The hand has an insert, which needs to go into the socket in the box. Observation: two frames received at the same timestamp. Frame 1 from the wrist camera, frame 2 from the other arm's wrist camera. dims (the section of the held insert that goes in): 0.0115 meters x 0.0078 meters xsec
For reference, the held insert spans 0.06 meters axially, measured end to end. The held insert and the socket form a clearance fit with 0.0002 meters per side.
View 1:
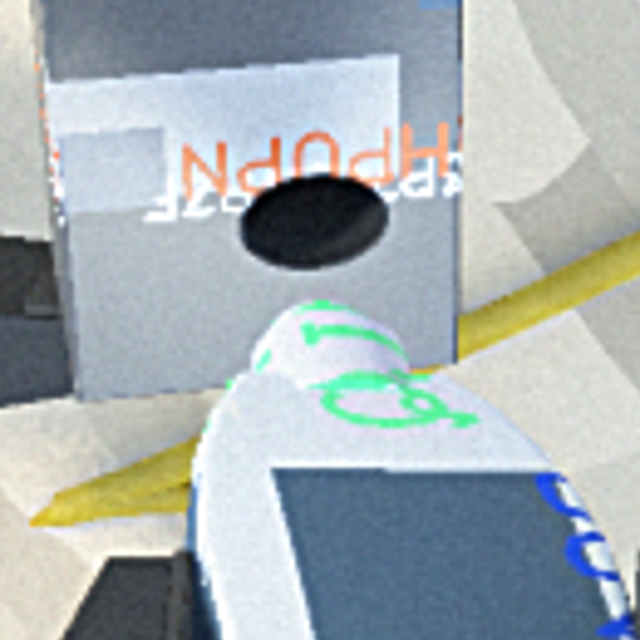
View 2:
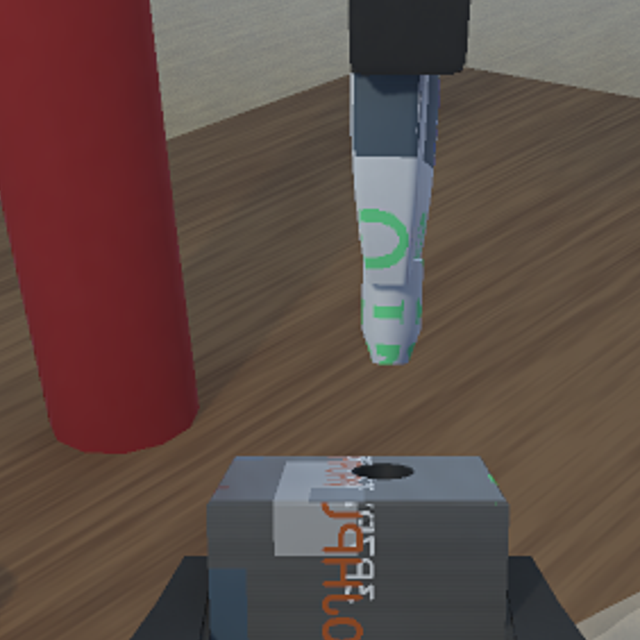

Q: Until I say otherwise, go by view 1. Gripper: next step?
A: Twist the insert 7 deg anticlockwise, as seen from its rear end. Move the insert 2 mm to the right. Then slide it straight in.
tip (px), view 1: (319, 328)
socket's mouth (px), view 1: (314, 222)
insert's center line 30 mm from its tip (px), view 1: (390, 562)
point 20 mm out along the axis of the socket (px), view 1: (357, 349)
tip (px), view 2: (390, 361)
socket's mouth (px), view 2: (383, 471)
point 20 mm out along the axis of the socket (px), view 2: (384, 323)
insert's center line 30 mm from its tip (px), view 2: (397, 120)
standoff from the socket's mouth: 15 mm
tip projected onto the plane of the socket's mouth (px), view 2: (389, 473)
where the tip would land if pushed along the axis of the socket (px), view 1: (289, 234)
